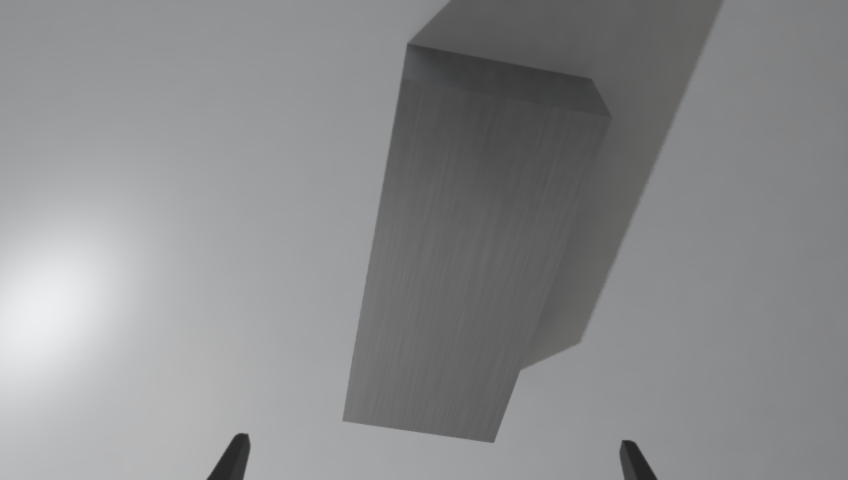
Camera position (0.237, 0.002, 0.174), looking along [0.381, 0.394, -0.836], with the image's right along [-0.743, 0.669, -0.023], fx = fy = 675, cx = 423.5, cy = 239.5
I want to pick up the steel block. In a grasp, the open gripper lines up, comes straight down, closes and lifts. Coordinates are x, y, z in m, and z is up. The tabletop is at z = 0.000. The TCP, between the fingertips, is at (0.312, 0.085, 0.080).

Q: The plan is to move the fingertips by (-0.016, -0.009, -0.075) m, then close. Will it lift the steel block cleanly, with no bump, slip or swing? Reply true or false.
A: false

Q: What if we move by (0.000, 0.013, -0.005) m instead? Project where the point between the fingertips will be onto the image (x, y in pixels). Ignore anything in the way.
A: (473, 456)
